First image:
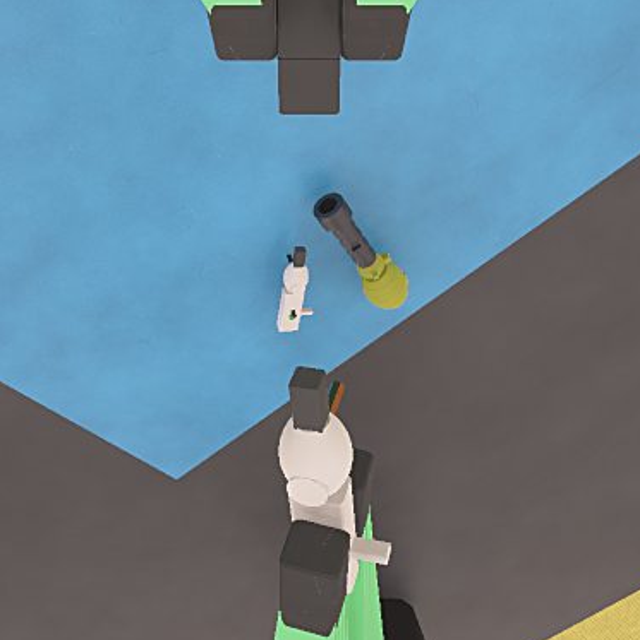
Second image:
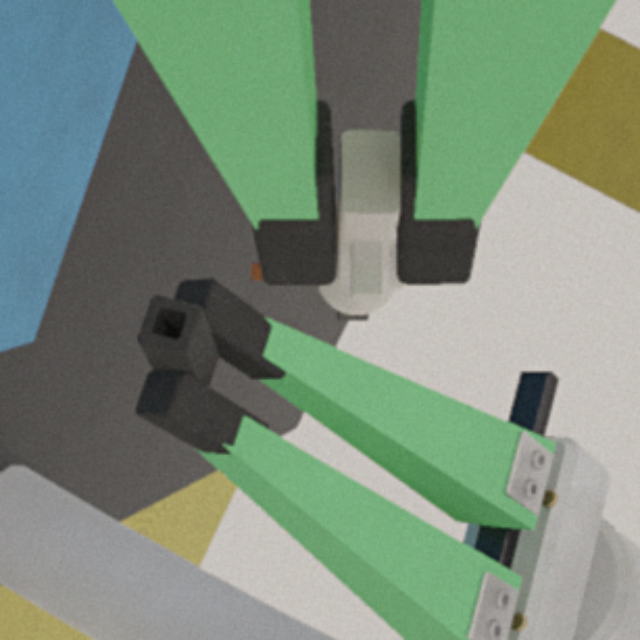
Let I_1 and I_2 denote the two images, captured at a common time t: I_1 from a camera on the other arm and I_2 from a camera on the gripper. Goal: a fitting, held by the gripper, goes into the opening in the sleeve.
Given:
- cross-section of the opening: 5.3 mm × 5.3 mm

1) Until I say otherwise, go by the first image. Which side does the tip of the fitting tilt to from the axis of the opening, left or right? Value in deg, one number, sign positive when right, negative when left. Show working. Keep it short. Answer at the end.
Tip at [306, 377]
30 mm back along its center line: [321, 506]
If it were straight, that would be at [307, 494]
The difference has a component of 14.8 px right
At about 5.81 px/mm, that's 14.8 / 5.81 = 2.5 mm
Its rear end leans asin(2.5 / 30) = 5° that way, so its tip points left
Answer: -5
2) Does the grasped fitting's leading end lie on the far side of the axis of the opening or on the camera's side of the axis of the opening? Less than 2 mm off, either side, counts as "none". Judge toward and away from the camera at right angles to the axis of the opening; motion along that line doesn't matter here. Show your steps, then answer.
The first image: tip at [306, 377], opening at [309, 100]
The second image: tip at [352, 306], opening at [169, 323]
Let g be the gap along the axis, d the offset away from the first image's camera, and s the offset to the right in the first image
s ≈ -0.4 mm
In the first image it looks 41.9 mm out along the axis: 0.85 g - 0.52 d = 41.9
In the second image it looks -8.1 mm out along the axis: 0.41 g + 0.59 d - 0.7 s = -8.1
Solving: g = 28.5 mm, d = -34.0 mm
Answer: camera's side
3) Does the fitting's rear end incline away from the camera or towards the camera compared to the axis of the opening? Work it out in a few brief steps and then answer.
Tip at [306, 377]
30 mm back along its center line: [321, 506]
If it were straight, that would be at [307, 494]
The difference has a component of 12.5 px towards the camera
At about 4.9 px/mm, that's 12.5 / 4.9 = 2.6 mm
Its rear end leans asin(2.6 / 30) = 5° that way, so its tip points away from the camera
Answer: towards
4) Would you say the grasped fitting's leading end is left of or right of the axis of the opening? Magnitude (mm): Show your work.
Tip at [306, 377], opening at [309, 100]
Gap along the axis ≈ 28.3 mm
Pushed straight in, it lands at [306, 235]
Its miss has a component of 2.7 px left
Scale that way ≈ 6.81 px/mm
Offset = 2.7 / 6.81 = 0.4 mm
Answer: left, 0.4 mm
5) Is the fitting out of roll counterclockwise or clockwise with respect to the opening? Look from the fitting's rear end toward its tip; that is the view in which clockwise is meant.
counterclockwise
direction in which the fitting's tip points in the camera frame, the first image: [-0.09, -0.81, -0.59]
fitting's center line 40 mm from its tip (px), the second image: [366, 204]
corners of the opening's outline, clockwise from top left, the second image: [160, 306], [188, 313], [179, 340], [150, 333]
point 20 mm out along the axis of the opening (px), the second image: [148, 275]
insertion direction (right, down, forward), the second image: [0.00, 0.25, 0.97]
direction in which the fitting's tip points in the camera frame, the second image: [-0.06, 0.14, 0.99]
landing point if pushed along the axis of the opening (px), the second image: [355, 370]
